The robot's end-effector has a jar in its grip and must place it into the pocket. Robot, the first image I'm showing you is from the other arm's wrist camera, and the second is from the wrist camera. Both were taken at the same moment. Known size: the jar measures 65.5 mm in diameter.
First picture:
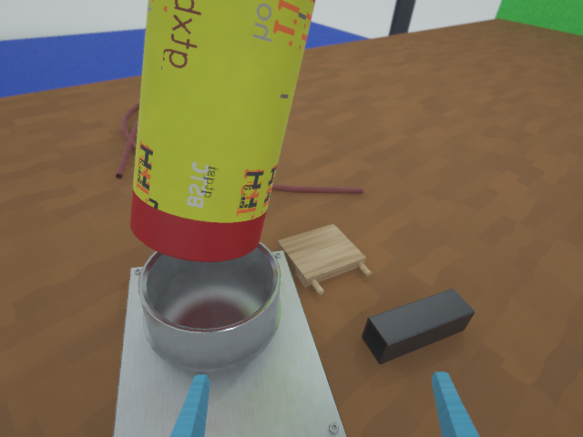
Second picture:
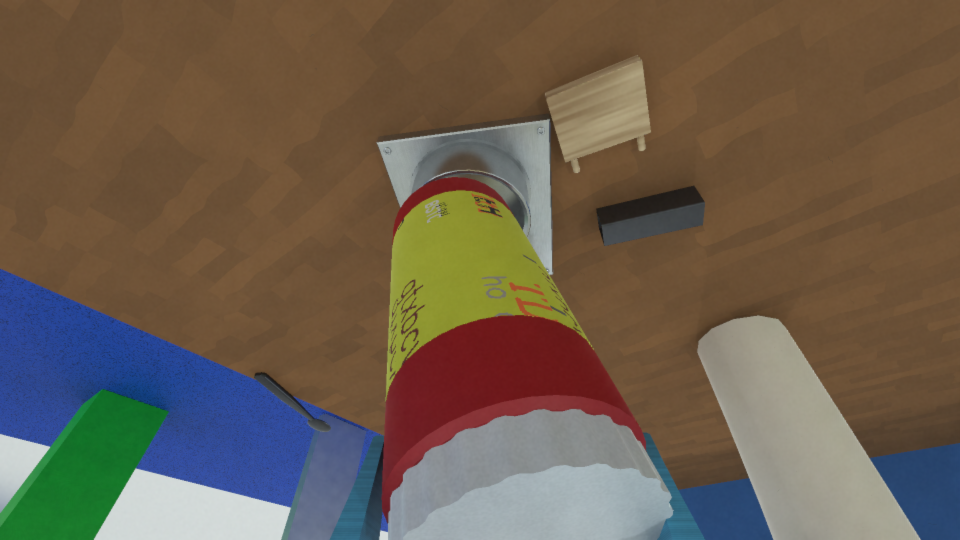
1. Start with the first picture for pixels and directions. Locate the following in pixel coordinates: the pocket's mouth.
(211, 273)
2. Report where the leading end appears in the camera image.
(197, 230)
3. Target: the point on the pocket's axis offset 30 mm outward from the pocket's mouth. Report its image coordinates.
(209, 230)
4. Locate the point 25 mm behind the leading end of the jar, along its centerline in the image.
(204, 186)
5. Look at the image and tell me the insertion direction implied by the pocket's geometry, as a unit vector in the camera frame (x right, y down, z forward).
[-0.08, 0.78, 0.61]
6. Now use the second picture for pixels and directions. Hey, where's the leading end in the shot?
(454, 234)
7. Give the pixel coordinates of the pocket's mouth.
(468, 224)
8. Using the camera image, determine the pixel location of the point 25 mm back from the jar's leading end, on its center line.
(460, 256)
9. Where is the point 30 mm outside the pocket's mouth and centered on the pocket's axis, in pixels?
(466, 259)
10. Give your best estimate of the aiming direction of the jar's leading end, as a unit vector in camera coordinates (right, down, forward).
[-0.17, -0.52, 0.84]
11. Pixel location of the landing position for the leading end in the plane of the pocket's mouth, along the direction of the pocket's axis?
(456, 210)
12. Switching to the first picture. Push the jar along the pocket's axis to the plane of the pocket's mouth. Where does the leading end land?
(200, 259)
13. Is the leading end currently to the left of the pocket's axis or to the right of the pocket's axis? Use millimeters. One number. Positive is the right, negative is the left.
-5.5
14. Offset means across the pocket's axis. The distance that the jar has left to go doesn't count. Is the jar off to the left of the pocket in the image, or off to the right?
It's off to the left.
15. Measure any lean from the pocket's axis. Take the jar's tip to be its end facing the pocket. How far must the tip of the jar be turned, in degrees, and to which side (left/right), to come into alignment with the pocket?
12.1 degrees, right
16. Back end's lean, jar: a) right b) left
a
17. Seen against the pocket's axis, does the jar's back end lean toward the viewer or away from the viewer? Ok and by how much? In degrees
away, 12.6°
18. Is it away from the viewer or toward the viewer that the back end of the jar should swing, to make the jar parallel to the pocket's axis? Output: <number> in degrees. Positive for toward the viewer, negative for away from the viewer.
+12.6
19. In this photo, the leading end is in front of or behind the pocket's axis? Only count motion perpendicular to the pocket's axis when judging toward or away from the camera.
behind
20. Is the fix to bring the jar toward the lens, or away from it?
Toward the lens, 11.2 mm.
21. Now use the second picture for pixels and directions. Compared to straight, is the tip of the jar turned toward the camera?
No
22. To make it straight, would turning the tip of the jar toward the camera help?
Yes
